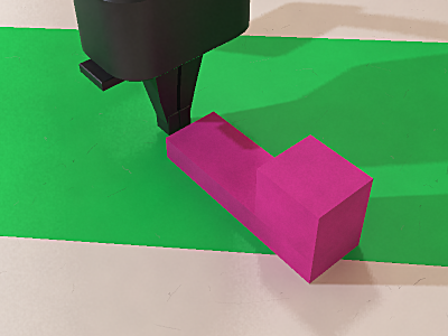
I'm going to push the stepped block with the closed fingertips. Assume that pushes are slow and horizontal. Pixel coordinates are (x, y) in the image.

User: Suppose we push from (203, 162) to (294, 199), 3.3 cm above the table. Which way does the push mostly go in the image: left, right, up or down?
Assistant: right

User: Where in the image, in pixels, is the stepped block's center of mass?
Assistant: (278, 191)

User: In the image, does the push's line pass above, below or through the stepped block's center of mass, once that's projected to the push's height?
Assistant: Below it

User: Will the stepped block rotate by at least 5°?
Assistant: Yes.
